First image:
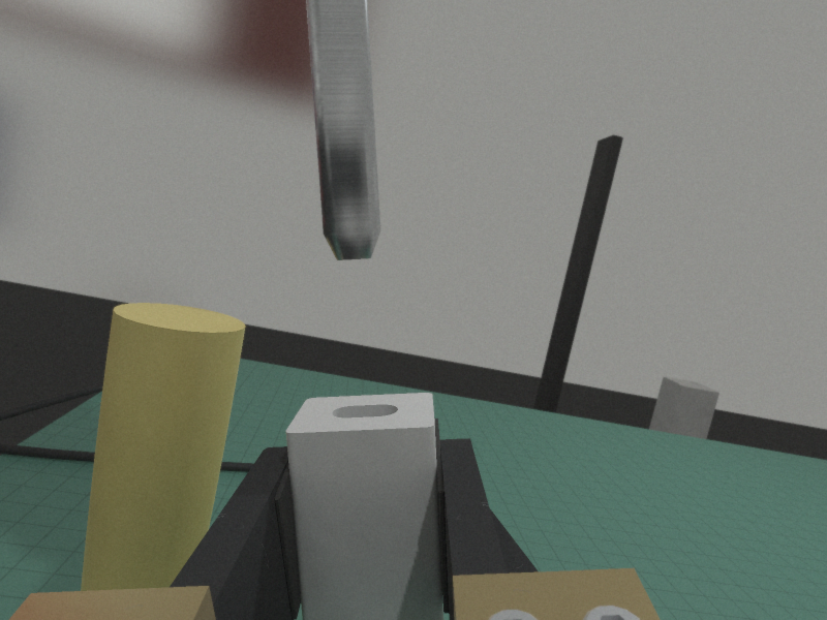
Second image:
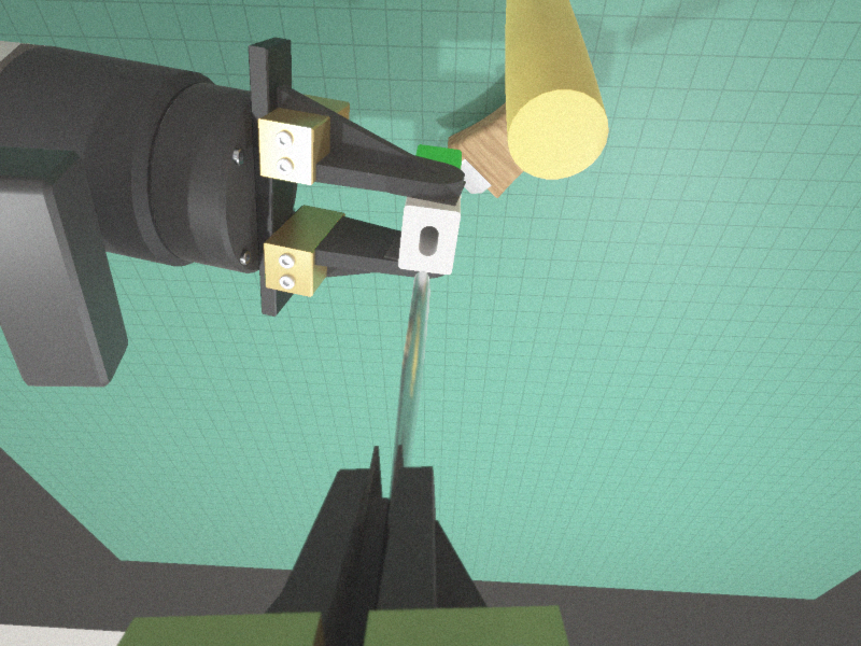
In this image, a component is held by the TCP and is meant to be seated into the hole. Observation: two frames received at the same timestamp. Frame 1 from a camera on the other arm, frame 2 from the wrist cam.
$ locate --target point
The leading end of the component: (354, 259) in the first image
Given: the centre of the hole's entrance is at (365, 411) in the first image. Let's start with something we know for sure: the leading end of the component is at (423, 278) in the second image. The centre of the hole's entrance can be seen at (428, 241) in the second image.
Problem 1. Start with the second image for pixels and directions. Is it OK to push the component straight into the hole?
No. Roll the component 10° clockwise, as seen from its tail end. Then push it straight in.
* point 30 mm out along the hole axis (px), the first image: (352, 219)
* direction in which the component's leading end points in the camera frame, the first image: [0.05, 0.99, 0.15]
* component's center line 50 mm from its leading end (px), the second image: (409, 397)
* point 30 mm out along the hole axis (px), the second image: (422, 290)
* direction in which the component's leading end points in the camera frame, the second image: [0.05, -0.56, 0.83]
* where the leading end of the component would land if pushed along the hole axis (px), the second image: (427, 240)
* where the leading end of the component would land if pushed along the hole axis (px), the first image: (364, 411)
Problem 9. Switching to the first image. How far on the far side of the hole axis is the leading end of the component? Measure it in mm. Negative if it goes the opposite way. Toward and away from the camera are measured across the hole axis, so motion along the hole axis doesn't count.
-0.2
